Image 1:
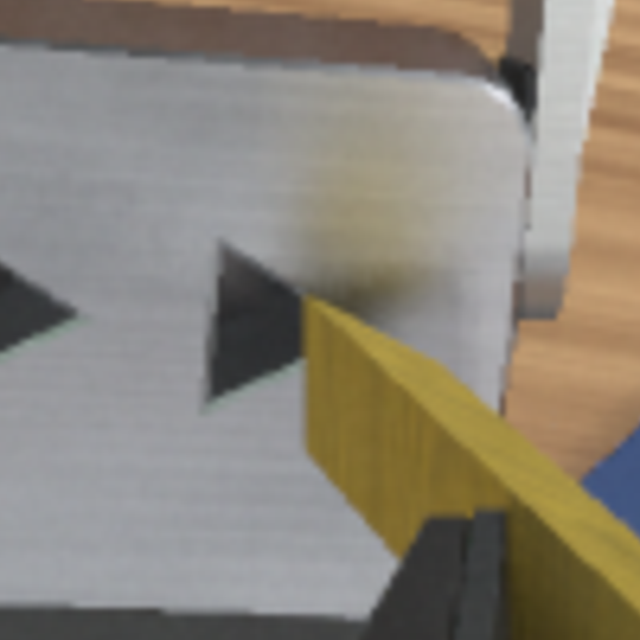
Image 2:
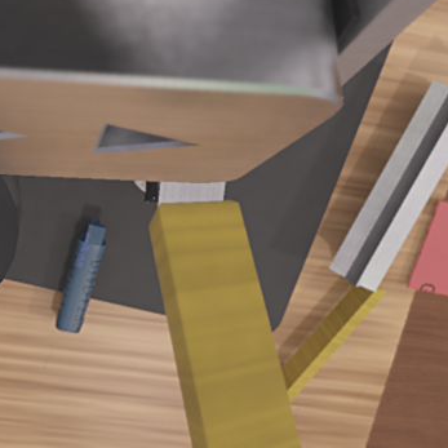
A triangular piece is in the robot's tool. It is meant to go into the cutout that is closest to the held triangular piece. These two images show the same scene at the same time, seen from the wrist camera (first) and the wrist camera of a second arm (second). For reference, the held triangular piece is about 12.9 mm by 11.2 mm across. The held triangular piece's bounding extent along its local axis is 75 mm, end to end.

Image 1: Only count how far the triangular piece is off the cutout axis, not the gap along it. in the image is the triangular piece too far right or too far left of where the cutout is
too far right

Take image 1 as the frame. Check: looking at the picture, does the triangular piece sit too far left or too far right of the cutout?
Too far right

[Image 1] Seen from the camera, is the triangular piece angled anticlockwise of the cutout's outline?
Yes

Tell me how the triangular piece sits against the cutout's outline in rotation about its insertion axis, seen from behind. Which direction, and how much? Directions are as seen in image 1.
Counterclockwise, 4 degrees

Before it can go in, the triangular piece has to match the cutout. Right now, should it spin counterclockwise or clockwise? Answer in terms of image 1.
clockwise

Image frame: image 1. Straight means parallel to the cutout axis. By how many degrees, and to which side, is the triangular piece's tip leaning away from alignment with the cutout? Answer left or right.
11 degrees, left

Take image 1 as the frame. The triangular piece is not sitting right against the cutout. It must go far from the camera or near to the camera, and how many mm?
Near to the camera, by 2 mm.

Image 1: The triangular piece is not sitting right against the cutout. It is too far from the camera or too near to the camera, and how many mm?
Too far from the camera, by 2 mm.

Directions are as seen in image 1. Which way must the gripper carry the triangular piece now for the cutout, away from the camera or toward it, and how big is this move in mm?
Toward the camera, 2 mm.
